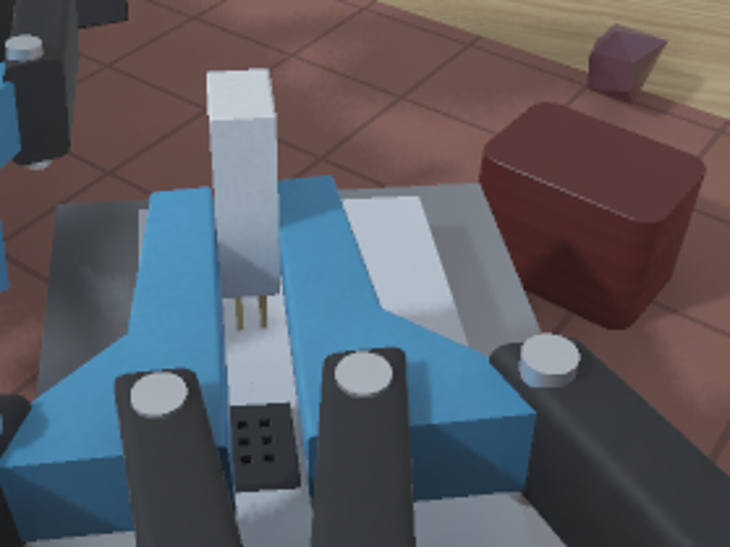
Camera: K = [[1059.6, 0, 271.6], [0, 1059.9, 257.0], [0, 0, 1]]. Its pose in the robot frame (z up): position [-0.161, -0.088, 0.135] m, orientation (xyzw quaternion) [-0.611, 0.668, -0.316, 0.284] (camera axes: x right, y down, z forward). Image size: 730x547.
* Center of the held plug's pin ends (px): (250, 311)
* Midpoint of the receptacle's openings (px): (256, 440)
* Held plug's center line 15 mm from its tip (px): (245, 201)
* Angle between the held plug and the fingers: 91.2°
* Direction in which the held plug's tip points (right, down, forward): [0.02, 0.77, 0.63]
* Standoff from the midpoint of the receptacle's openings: 12 mm
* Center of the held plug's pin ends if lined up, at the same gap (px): (255, 362)
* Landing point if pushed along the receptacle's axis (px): (251, 388)
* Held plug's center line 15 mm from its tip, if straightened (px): (249, 202)

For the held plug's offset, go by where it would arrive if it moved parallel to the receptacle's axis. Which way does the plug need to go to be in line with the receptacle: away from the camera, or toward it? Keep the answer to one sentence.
It needs to go toward the camera.

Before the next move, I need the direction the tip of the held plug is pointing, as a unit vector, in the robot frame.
[-0.01, -0.03, -1.00]

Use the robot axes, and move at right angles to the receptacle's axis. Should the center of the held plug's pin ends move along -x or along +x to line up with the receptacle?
-x

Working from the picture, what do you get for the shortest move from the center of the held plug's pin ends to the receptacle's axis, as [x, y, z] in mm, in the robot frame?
[-7.9, 0.1, 0.0]

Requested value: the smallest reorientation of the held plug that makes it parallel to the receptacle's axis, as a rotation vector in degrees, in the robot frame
[2, -1, 0]

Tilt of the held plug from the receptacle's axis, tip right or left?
Right

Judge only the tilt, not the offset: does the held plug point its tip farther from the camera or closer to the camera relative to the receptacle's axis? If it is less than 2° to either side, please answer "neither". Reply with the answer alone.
neither
